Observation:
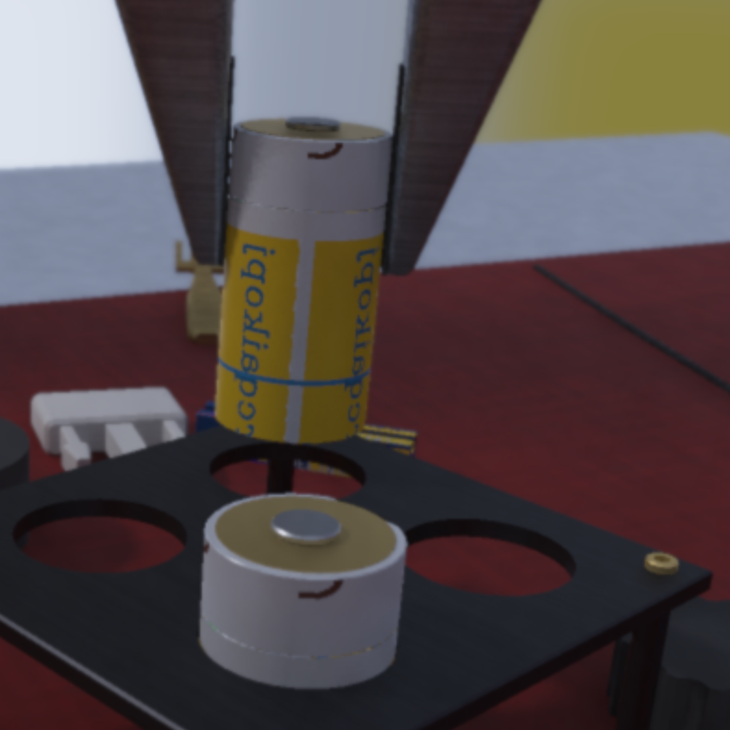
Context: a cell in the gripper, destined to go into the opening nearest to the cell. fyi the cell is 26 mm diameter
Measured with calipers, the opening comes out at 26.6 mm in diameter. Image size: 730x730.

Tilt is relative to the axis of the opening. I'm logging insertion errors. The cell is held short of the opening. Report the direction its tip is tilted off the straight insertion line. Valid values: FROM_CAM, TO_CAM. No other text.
TO_CAM
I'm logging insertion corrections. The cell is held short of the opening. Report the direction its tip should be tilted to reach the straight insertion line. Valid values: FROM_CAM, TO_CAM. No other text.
FROM_CAM
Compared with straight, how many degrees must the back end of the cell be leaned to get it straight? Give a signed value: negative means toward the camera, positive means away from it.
-2°
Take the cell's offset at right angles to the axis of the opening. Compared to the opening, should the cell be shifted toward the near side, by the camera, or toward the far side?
Toward the near side, 10.1 mm.
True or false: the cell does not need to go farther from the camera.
True
